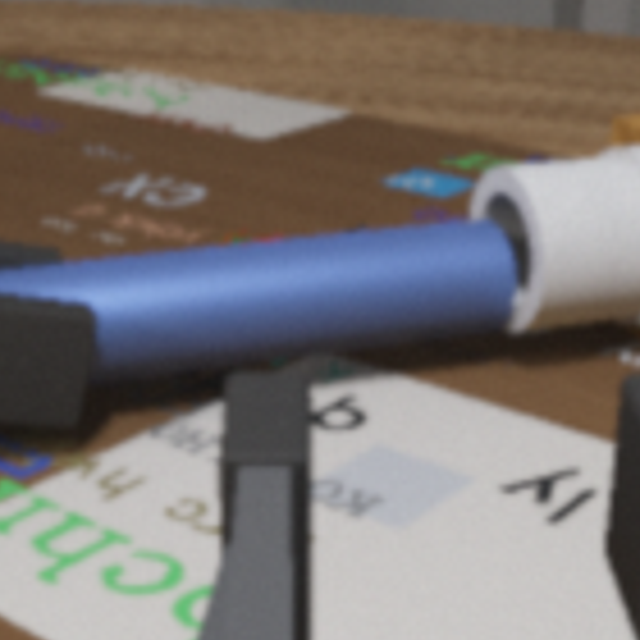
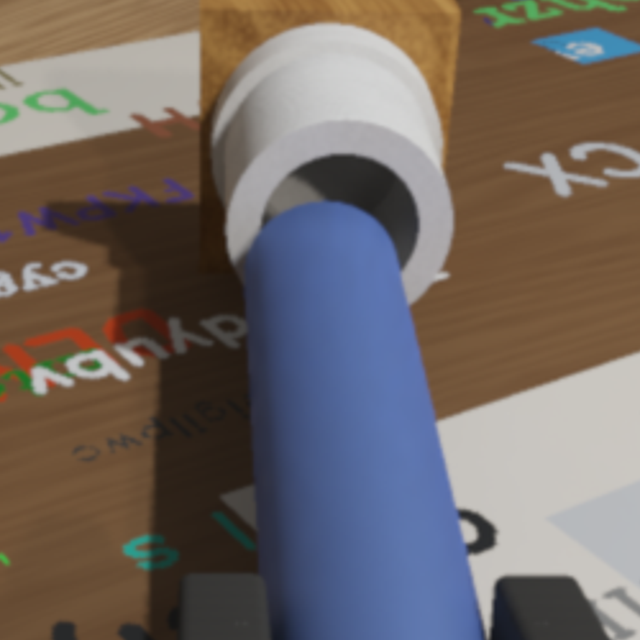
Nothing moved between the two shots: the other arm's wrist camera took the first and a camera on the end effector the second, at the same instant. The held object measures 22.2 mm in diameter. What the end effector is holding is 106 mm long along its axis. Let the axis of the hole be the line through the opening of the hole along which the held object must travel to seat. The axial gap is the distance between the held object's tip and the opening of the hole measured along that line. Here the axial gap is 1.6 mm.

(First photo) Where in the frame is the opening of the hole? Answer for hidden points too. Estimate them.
(504, 249)
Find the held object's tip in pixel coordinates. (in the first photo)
(490, 275)
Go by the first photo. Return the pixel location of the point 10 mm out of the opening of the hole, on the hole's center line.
(458, 254)
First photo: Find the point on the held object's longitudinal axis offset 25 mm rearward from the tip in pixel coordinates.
(373, 288)
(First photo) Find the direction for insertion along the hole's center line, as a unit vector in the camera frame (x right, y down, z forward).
[0.93, -0.13, 0.33]
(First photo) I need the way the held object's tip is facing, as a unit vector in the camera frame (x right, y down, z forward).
[0.93, -0.13, 0.33]
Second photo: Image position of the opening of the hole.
(339, 230)
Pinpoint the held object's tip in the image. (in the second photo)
(320, 274)
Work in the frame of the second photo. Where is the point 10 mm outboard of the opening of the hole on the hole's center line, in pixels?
(345, 261)
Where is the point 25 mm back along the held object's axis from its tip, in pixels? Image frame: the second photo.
(333, 359)
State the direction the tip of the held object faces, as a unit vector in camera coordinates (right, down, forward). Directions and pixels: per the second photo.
[-0.03, -0.61, 0.80]
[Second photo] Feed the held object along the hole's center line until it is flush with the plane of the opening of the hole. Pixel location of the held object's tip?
(320, 269)
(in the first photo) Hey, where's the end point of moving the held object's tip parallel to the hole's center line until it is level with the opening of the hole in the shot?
(497, 274)
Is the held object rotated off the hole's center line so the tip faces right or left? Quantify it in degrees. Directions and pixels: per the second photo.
0.0°
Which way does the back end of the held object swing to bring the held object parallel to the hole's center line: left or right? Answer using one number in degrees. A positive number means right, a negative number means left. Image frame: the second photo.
0.0
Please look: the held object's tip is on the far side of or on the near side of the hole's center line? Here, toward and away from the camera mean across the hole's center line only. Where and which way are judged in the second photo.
far side
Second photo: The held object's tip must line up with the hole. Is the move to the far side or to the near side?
near side
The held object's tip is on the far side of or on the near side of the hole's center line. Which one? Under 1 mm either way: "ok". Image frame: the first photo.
far side
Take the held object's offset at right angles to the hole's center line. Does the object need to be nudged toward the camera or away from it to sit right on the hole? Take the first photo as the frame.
Toward it
